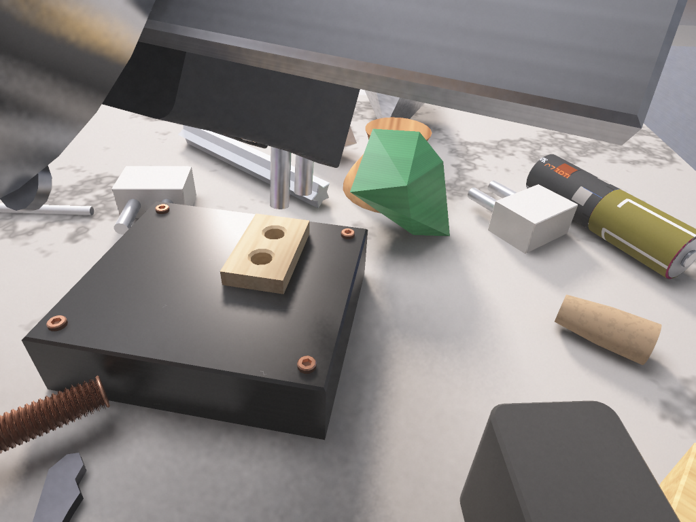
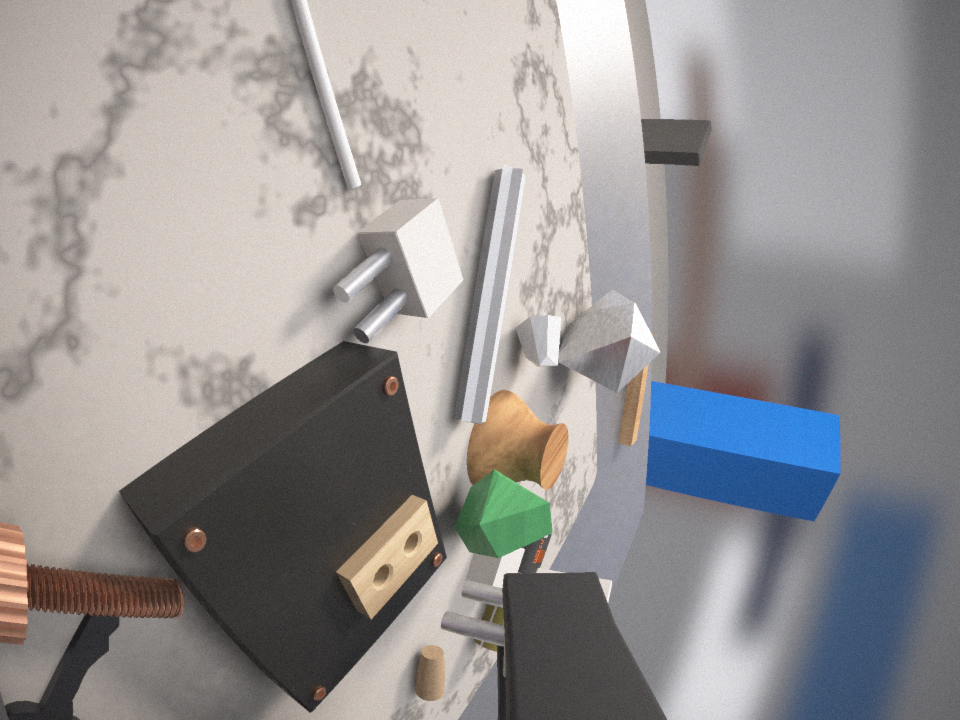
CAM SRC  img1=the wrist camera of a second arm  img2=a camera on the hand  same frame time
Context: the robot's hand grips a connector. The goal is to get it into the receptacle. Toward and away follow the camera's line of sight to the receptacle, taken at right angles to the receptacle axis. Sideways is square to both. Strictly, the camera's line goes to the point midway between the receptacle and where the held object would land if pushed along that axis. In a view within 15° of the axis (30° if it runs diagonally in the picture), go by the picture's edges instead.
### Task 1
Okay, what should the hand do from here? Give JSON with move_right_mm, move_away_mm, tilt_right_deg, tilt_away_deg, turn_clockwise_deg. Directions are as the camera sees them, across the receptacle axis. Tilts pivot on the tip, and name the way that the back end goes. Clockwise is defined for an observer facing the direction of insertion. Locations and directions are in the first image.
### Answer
{"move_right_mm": -6.9, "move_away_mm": 2.7, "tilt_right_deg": -4, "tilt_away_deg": -10, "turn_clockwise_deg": -15}
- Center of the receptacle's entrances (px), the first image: (268, 243)
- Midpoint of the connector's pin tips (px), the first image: (291, 199)
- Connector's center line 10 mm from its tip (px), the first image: (293, 160)
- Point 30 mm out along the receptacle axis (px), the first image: (260, 142)
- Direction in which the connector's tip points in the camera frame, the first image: [-0.09, 0.89, 0.45]
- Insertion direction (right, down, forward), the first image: [-0.04, 0.79, 0.61]
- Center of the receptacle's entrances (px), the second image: (398, 560)
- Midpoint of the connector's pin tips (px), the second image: (455, 603)
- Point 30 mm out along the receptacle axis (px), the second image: (506, 609)
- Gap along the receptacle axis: 16 mm
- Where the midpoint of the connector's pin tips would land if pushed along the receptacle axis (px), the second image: (404, 578)
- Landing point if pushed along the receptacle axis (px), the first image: (293, 248)
